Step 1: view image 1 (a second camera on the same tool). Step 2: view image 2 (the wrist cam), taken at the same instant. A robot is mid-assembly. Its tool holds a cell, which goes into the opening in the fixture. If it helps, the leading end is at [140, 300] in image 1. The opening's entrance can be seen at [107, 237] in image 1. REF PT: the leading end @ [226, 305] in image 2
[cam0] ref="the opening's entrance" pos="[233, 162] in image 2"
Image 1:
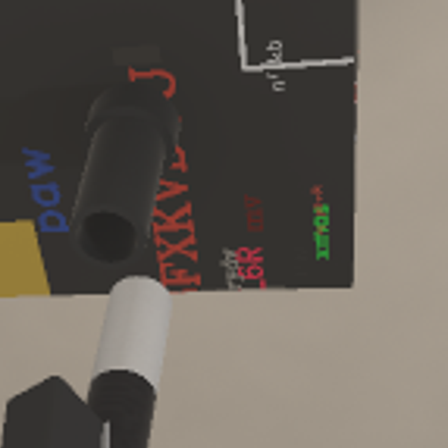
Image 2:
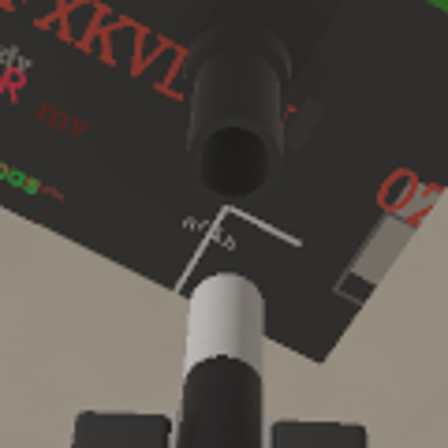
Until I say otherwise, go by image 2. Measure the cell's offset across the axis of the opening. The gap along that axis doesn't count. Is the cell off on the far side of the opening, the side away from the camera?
Yes

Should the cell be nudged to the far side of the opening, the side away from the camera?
No

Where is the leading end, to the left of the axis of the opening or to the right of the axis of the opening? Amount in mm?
left, 0.1 mm

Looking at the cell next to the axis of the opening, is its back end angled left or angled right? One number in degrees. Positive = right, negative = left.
0

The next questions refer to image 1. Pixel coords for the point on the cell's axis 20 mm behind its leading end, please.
[124, 383]

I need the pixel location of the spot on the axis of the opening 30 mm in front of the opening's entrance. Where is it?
[81, 347]

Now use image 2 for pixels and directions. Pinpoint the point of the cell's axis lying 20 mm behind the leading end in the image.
[223, 379]

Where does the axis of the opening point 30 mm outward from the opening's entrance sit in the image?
[229, 254]

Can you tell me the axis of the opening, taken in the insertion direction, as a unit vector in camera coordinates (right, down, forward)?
[0.03, -0.60, 0.80]

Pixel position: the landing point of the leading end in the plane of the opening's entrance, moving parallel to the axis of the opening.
[230, 229]

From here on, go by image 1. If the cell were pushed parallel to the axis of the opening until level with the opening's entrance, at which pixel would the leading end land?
[158, 212]
